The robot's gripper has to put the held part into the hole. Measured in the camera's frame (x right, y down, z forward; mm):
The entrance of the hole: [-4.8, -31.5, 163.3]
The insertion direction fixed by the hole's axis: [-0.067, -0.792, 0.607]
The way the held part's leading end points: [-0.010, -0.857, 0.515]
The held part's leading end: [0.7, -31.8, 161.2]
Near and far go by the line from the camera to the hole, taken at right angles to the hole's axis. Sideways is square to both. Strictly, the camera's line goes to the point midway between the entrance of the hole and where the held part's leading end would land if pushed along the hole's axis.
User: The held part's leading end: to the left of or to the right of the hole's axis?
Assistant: right
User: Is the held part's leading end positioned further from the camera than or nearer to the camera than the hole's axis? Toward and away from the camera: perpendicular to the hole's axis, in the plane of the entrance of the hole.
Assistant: nearer
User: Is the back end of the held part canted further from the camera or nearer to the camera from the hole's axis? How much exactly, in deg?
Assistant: further, 6.3 degrees
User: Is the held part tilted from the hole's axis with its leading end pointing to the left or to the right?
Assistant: right
